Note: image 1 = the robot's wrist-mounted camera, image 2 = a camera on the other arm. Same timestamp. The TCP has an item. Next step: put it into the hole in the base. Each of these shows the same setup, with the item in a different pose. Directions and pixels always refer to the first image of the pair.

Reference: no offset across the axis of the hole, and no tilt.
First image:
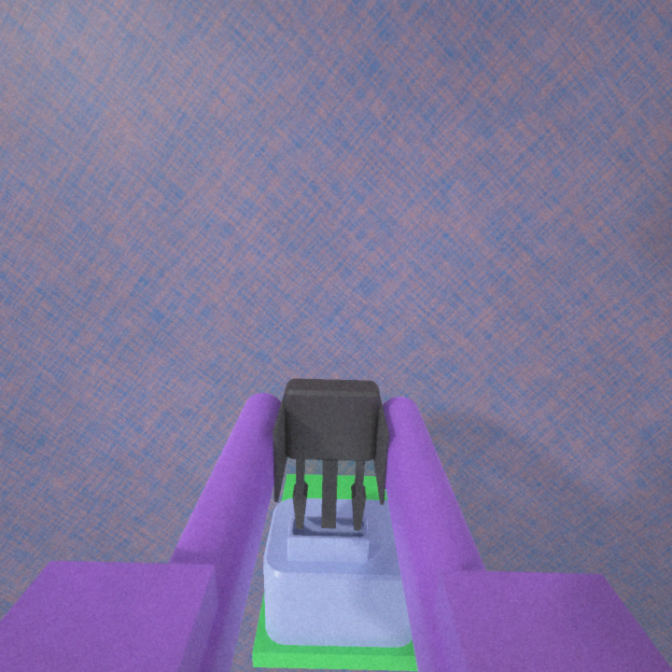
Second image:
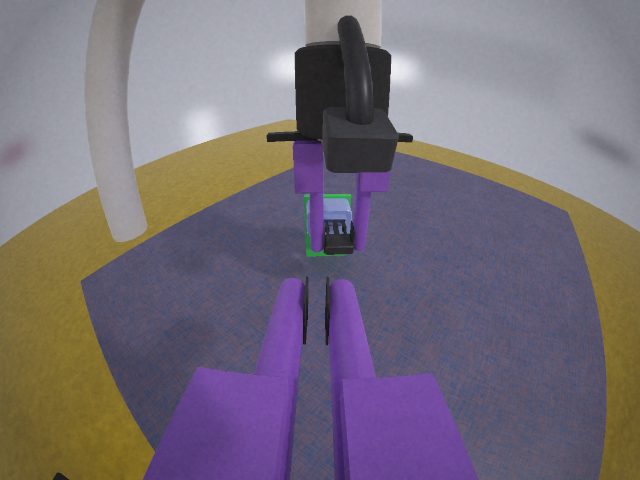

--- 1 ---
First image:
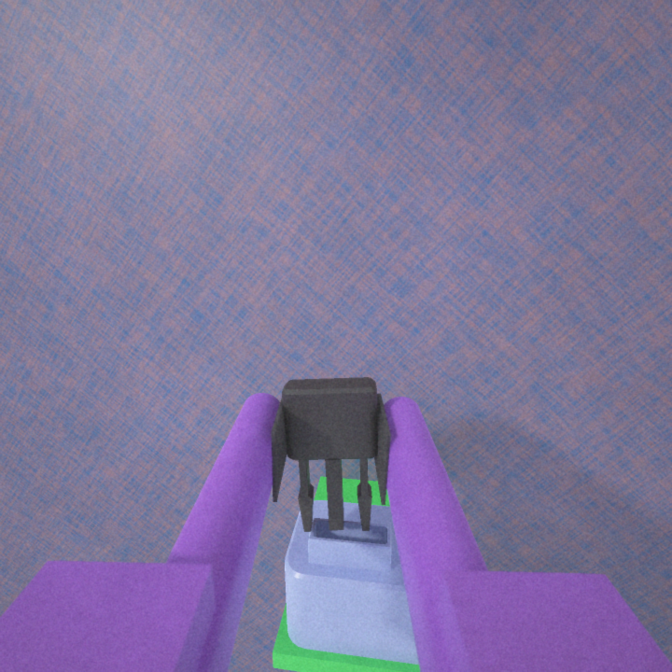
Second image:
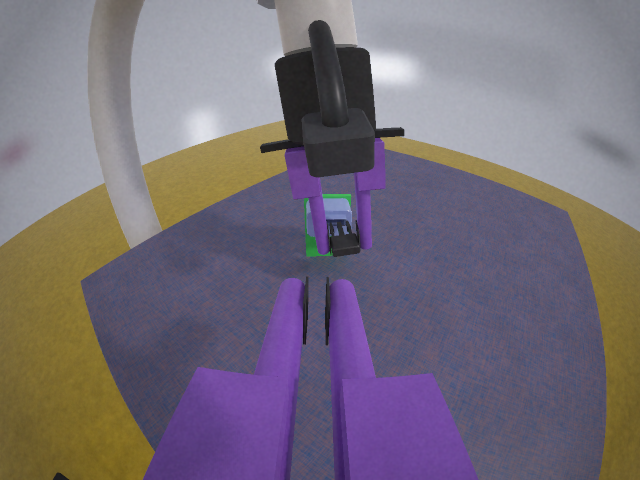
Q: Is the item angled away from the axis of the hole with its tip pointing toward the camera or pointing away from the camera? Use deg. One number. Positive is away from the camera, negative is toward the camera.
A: -1
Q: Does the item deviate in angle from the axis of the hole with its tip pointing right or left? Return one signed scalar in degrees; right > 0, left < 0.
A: 3
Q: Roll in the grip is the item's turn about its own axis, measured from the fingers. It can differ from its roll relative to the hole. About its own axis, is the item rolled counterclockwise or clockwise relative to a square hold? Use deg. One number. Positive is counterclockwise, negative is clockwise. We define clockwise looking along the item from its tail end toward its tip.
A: -2
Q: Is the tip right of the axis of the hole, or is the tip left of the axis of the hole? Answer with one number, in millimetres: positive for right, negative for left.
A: -4.2
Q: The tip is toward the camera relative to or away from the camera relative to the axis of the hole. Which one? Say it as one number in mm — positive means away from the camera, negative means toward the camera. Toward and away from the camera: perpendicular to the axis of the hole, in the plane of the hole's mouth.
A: 1.7
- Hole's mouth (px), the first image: x=350, y=531
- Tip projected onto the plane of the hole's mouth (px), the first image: x=336, y=527
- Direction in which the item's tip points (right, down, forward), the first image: [0.05, 0.97, 0.26]

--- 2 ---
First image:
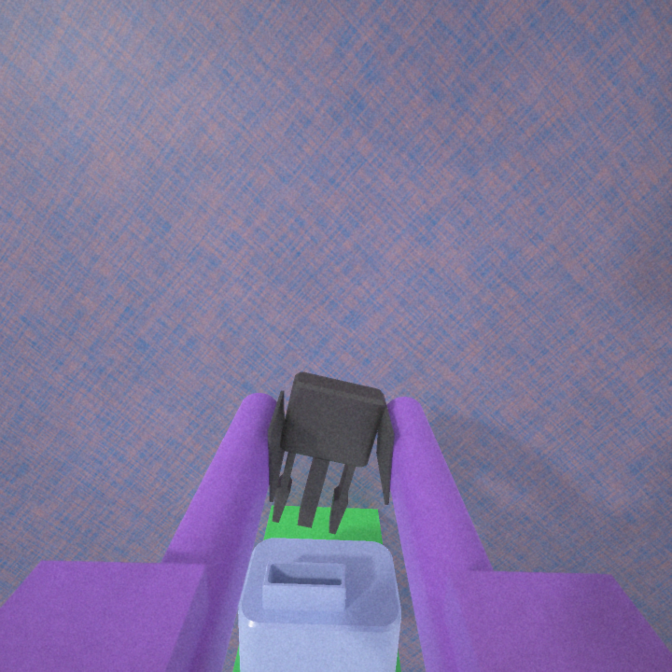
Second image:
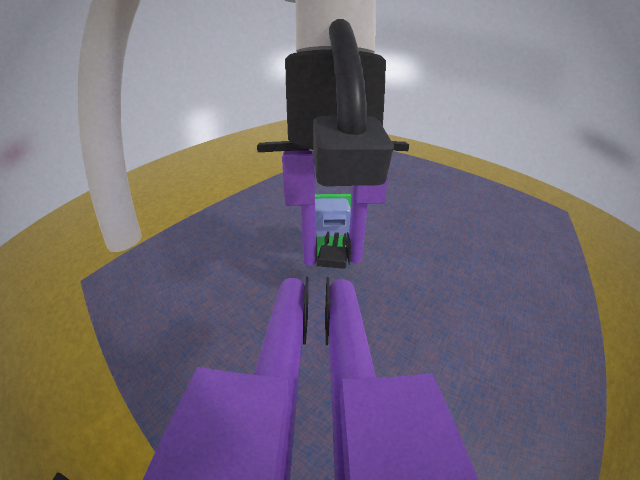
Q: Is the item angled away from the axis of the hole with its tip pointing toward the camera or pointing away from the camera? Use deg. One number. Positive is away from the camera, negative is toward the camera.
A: 1
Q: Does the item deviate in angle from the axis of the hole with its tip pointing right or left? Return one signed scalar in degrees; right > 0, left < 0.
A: -11
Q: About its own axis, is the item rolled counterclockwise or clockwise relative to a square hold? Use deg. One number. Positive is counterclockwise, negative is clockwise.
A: 0
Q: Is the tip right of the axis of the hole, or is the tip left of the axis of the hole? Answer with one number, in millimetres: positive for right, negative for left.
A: -0.6
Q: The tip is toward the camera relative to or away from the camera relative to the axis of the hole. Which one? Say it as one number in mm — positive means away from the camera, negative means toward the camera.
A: 5.4
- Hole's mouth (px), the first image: x=305, y=574
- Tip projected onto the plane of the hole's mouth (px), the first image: x=304, y=559
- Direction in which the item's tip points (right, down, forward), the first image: [-0.24, 0.93, 0.27]

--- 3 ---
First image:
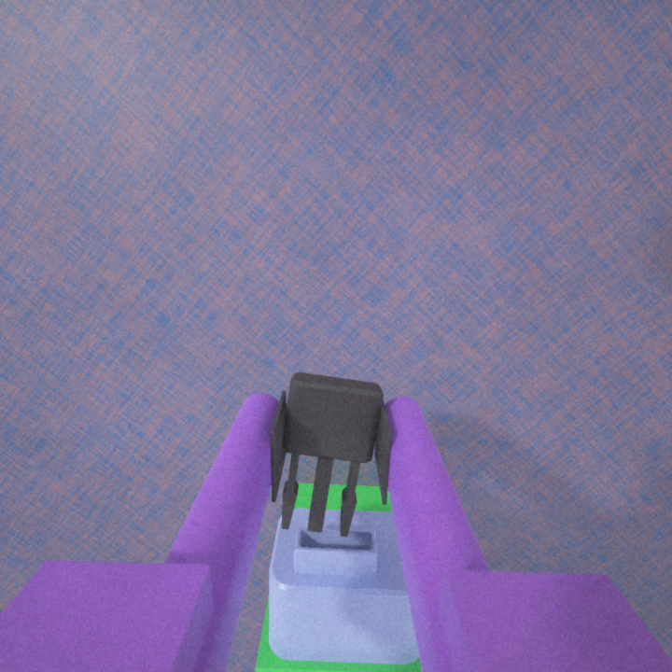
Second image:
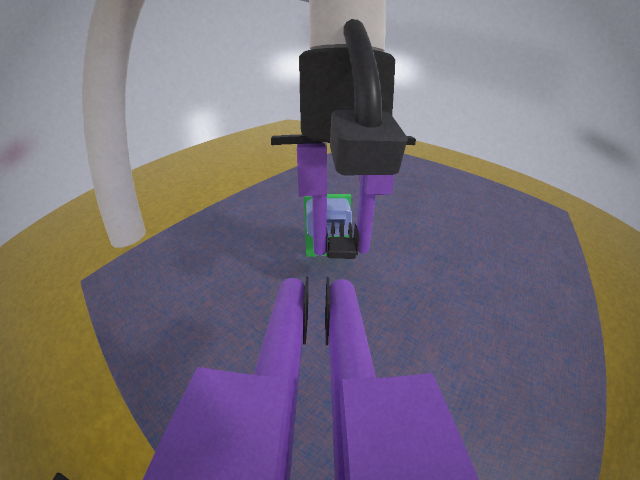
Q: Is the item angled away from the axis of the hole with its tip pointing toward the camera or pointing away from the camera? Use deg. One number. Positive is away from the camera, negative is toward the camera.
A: -4
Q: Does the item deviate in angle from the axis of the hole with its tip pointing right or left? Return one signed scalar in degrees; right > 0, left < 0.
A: -6
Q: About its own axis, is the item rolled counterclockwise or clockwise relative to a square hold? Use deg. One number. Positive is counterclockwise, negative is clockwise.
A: 0
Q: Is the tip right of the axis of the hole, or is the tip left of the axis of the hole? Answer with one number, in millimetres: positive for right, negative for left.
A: -6.6
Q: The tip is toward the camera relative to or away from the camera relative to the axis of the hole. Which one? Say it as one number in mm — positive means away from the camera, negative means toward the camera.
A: 0.1
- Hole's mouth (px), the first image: x=336, y=539
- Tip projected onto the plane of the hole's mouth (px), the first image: x=314, y=538
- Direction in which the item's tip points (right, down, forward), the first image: [-0.15, 0.97, 0.21]

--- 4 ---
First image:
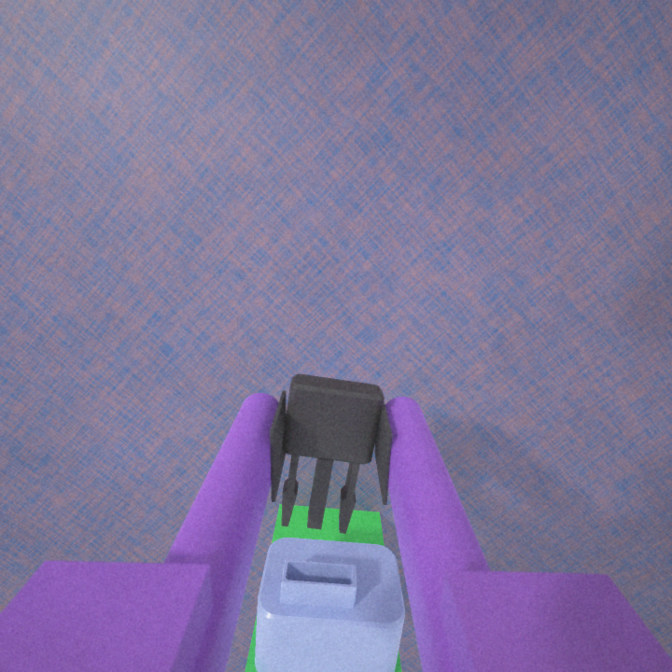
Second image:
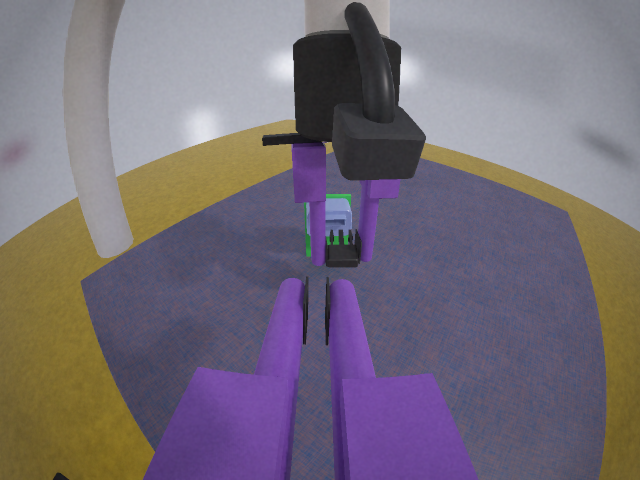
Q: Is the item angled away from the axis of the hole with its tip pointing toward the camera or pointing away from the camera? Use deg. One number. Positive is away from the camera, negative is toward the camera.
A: -1
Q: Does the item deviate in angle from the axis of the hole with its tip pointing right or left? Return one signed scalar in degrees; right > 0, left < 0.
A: -4
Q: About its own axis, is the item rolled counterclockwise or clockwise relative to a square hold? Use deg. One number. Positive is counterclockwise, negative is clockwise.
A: 1
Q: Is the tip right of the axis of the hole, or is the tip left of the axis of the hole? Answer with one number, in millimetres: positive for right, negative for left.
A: -3.3
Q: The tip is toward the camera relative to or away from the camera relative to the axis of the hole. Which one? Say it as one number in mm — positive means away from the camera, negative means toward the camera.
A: -4.4
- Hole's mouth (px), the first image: x=319, y=573
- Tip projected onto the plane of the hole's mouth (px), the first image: x=308, y=583
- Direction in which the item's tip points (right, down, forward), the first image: [-0.16, 0.95, 0.27]
